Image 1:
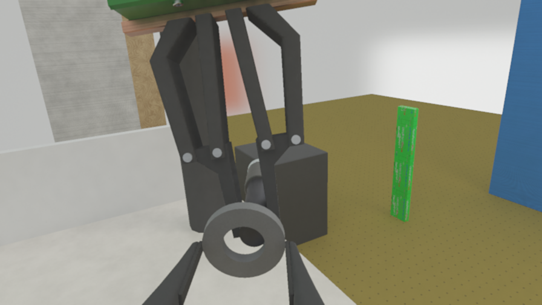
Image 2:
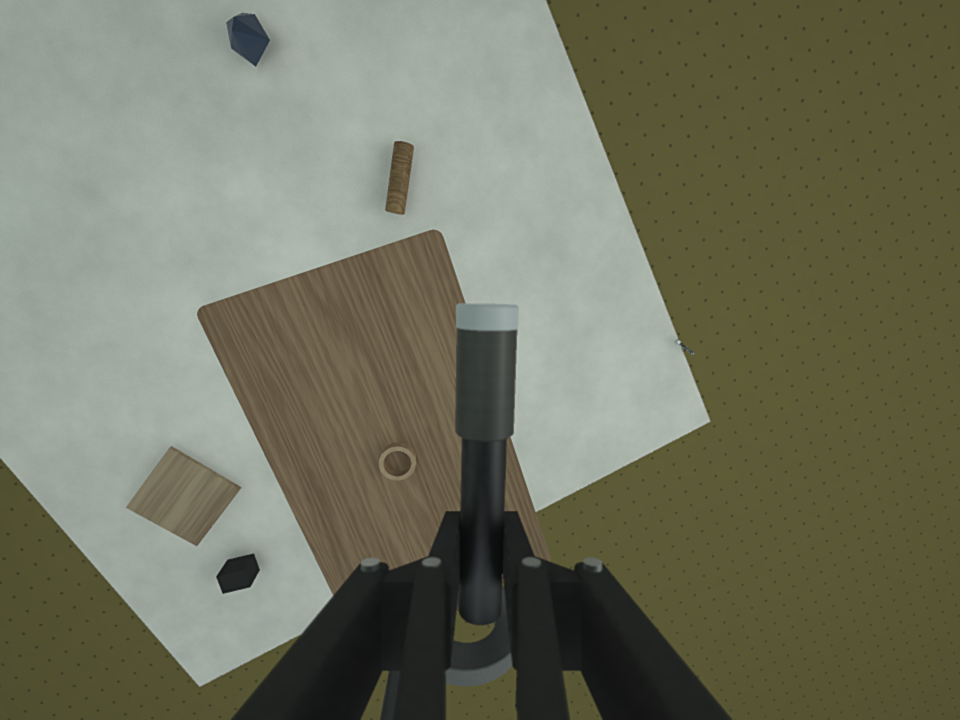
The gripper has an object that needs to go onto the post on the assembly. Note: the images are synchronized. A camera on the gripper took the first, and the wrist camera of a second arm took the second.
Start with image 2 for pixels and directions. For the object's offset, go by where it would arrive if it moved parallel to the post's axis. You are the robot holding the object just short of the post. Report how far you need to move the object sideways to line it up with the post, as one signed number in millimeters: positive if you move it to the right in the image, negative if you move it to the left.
+4 mm
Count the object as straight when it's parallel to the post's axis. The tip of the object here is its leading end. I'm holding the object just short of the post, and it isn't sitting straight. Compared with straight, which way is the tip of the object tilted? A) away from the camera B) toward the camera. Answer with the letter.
B
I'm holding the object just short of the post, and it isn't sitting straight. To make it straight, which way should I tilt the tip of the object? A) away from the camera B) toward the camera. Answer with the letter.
A
